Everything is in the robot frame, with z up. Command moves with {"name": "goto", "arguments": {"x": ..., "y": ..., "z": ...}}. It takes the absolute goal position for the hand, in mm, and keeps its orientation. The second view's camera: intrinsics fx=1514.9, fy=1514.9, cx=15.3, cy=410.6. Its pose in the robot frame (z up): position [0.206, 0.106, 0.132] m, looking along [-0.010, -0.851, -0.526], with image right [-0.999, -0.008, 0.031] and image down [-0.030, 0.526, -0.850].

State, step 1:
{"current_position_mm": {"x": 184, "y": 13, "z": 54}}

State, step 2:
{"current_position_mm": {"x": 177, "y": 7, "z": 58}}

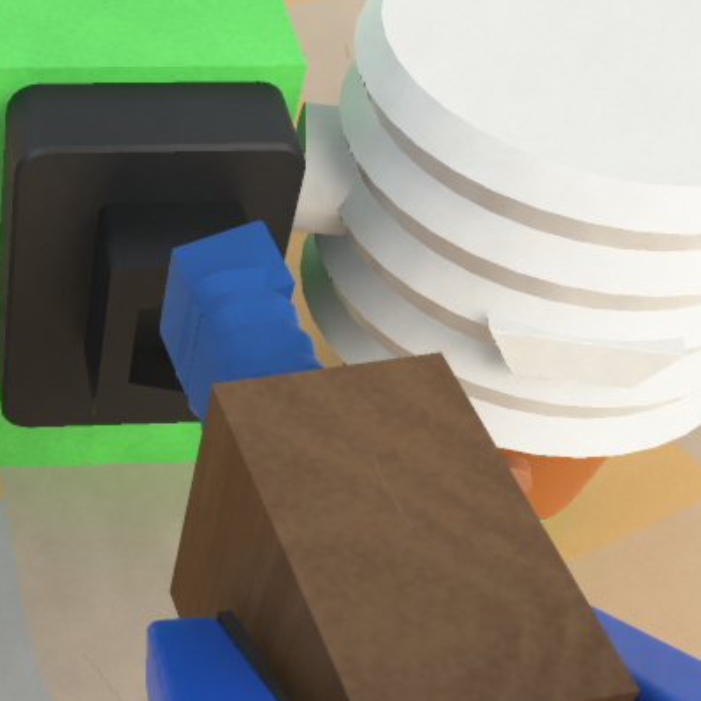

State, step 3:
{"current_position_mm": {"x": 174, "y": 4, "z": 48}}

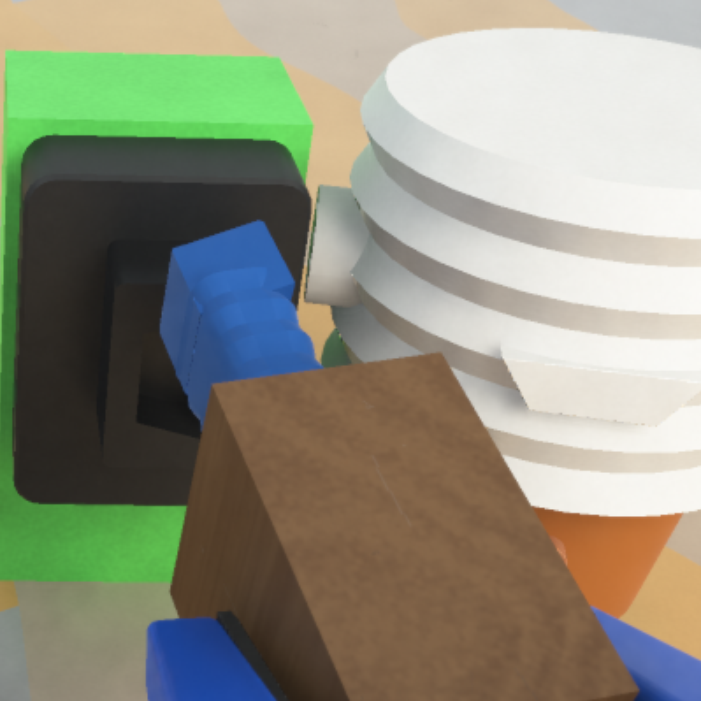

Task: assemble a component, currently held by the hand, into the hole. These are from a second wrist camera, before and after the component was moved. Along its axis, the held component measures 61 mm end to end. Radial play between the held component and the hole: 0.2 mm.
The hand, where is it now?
{"x": 174, "y": 4, "z": 48}
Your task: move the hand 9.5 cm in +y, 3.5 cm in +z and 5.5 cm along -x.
{"name": "goto", "arguments": {"x": 119, "y": 99, "z": 83}}
